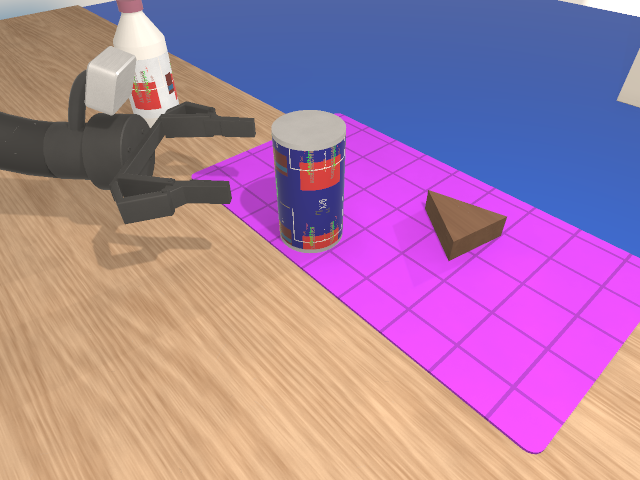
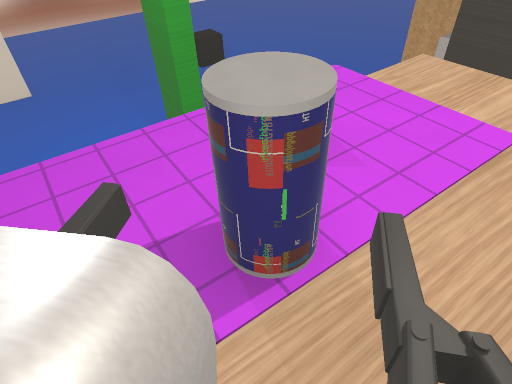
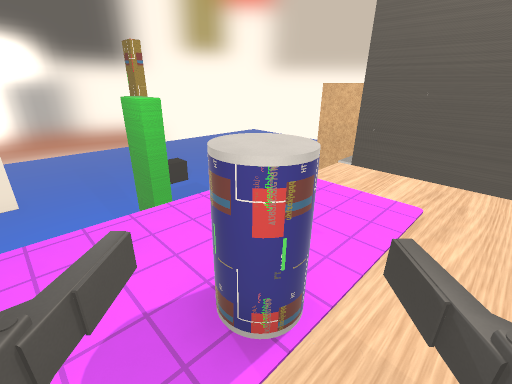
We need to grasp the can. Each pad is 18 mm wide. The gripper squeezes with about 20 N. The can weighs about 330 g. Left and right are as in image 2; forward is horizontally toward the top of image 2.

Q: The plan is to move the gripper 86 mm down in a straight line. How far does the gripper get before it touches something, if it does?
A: About 52 mm
